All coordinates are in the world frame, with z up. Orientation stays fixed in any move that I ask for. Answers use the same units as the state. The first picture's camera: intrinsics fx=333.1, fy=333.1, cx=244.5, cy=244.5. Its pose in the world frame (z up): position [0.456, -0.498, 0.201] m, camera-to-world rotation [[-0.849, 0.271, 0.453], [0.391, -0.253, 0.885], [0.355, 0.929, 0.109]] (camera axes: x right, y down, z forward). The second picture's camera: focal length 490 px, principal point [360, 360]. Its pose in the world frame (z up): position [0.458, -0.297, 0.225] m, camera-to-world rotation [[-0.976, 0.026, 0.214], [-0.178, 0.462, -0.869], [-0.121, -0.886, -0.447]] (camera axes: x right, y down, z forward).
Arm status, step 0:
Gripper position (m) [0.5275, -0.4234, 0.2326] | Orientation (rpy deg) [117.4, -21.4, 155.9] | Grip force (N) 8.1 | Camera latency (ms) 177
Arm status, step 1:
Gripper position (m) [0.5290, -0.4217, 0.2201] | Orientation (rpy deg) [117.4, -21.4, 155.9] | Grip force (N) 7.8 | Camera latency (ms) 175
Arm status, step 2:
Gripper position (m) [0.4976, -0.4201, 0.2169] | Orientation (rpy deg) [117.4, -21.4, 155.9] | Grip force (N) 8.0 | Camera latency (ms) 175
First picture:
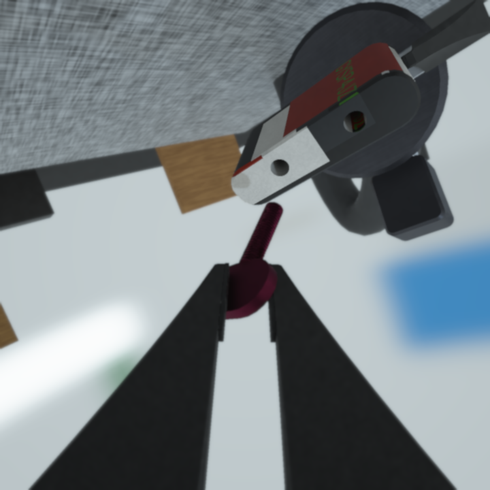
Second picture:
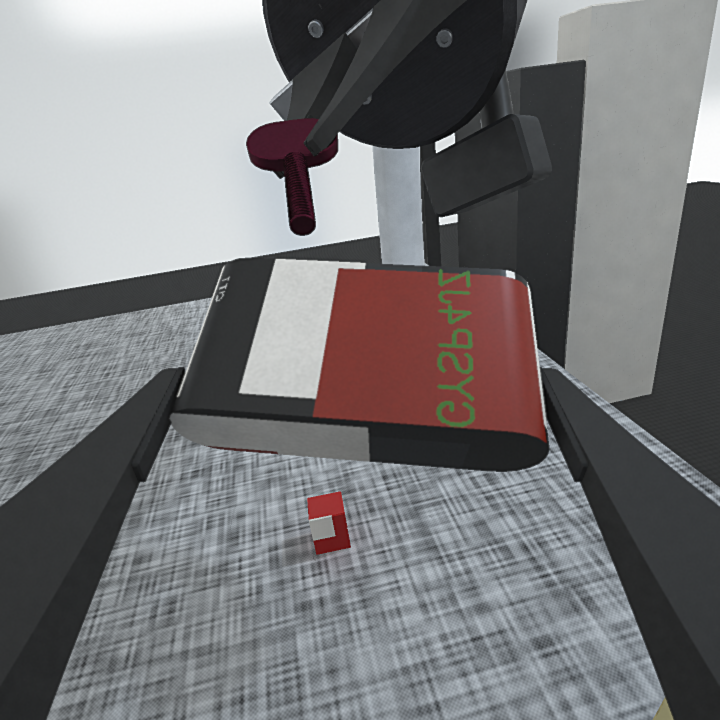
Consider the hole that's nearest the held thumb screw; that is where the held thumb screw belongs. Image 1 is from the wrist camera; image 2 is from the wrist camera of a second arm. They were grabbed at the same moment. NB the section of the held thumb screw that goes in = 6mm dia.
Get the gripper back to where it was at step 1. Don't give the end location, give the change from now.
[0.0314, -0.0016, 0.0032]

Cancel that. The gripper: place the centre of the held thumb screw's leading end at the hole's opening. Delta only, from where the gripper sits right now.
[-0.0033, 0.0087, -0.0114]

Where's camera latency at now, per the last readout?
175 ms
